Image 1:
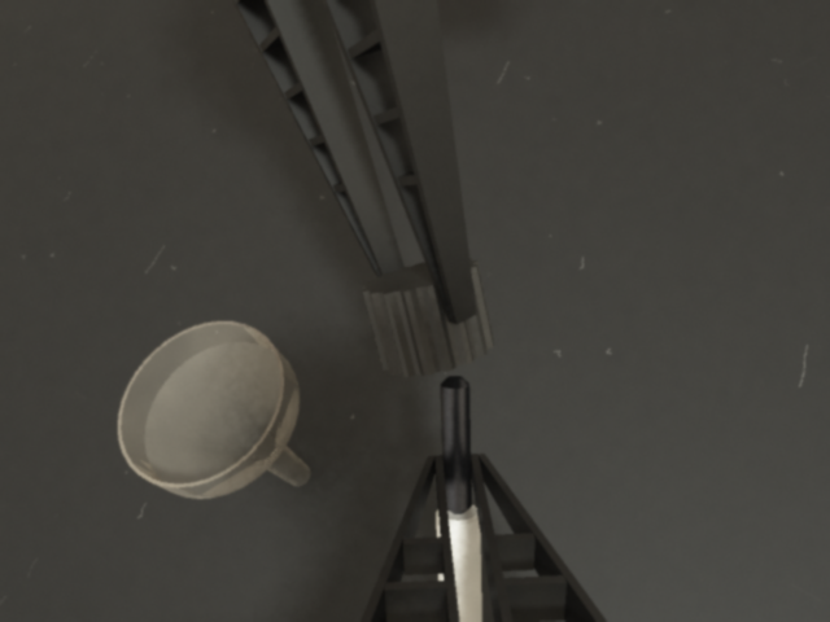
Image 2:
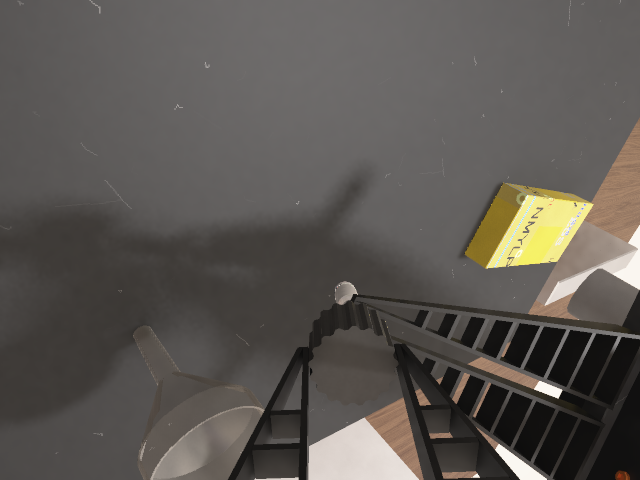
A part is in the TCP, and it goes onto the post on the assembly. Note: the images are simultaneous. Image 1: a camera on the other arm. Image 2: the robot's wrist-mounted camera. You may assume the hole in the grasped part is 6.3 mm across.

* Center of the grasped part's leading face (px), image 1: x=437, y=352
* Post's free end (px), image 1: x=454, y=377
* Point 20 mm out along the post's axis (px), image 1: x=452, y=279
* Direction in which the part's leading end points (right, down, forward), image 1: [0.23, 0.93, 0.28]
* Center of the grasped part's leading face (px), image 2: x=349, y=337
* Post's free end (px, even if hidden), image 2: x=356, y=325
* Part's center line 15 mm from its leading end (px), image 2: x=352, y=363
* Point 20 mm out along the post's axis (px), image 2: x=362, y=343
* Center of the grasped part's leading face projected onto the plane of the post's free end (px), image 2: x=347, y=333
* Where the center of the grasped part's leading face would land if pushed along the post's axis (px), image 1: x=438, y=376
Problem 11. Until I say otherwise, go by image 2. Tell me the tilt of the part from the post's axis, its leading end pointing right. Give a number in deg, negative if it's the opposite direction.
0
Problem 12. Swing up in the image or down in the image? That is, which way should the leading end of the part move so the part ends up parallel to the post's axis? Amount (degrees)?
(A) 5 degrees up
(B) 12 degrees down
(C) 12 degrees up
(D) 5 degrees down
B
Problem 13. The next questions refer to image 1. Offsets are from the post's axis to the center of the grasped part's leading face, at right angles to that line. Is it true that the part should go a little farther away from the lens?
No
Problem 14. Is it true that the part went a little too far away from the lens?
Yes
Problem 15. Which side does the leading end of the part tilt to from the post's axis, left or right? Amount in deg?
Right, 11 degrees
